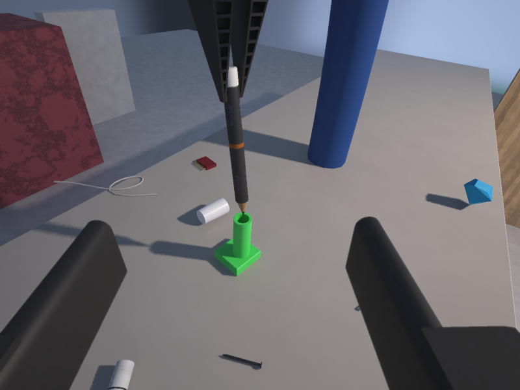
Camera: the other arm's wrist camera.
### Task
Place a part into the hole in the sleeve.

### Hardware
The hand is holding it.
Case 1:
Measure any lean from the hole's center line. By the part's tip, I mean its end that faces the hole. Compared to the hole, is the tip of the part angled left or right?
Right.

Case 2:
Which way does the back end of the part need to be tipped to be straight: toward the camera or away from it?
The back end needs to be tipped toward the camera.

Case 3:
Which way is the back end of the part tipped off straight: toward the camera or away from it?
The back end is tipped away from the camera.

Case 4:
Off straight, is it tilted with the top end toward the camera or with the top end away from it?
Top away
